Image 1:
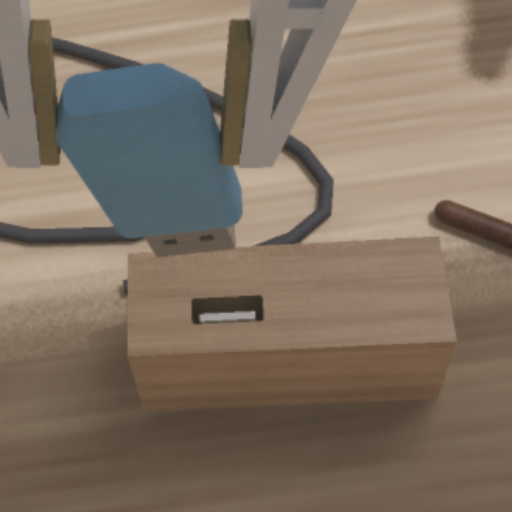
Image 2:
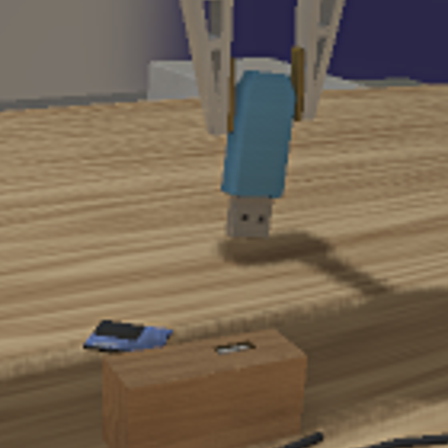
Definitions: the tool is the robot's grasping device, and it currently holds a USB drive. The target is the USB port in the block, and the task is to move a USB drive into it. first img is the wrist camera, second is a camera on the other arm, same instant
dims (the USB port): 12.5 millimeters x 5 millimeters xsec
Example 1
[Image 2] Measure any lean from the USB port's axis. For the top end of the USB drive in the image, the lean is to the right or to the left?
right

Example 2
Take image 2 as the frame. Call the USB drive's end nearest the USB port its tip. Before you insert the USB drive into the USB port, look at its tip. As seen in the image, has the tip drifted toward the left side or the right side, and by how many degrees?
The left side, 3 degrees

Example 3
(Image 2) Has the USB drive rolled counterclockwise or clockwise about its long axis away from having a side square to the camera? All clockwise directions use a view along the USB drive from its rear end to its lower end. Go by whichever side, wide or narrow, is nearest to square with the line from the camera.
counterclockwise

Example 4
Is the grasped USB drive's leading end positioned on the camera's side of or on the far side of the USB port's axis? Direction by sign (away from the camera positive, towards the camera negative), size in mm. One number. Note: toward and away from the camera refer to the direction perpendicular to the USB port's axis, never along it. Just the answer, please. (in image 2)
5

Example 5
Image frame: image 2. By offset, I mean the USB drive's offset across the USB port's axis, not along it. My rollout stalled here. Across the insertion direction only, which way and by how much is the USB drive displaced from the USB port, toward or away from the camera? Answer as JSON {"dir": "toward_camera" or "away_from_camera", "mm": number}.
{"dir": "away_from_camera", "mm": 5}

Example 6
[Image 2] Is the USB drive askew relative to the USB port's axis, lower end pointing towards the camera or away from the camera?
towards

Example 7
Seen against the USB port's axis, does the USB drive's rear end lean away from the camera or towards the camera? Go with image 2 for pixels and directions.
away
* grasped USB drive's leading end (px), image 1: [195, 239]
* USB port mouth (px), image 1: [227, 309]
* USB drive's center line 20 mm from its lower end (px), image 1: [166, 185]
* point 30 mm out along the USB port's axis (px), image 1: [218, 225]
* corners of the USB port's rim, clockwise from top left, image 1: [191, 298], [262, 294], [264, 321], [191, 324]
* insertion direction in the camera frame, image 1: [0.11, 0.53, 0.84]
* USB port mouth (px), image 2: [234, 347]
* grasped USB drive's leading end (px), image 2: [246, 236]
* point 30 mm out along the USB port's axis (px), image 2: [241, 251]
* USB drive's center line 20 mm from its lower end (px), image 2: [255, 166]
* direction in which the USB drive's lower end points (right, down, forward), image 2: [-0.13, 0.98, 0.12]
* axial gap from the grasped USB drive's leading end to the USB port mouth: 33 mm
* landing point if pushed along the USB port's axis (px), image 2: [239, 340]
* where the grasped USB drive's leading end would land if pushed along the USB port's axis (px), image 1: [207, 330]

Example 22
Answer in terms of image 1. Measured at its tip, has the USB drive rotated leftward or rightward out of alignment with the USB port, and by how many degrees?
Rightward, 8°

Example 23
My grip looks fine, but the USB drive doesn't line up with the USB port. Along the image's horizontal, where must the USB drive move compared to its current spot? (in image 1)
To the right of it.

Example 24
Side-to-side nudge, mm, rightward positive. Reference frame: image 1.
4 mm

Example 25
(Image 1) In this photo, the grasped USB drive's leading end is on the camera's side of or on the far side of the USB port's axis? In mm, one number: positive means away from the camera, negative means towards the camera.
-3

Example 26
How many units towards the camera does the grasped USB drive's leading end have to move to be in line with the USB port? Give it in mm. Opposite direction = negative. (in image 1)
-3
